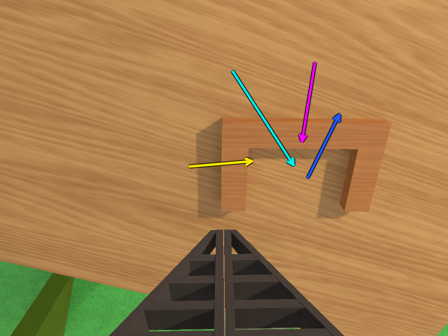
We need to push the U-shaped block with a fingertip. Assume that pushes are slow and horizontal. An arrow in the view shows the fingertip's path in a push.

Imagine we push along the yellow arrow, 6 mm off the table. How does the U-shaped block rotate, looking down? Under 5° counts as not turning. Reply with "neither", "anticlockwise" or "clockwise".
neither
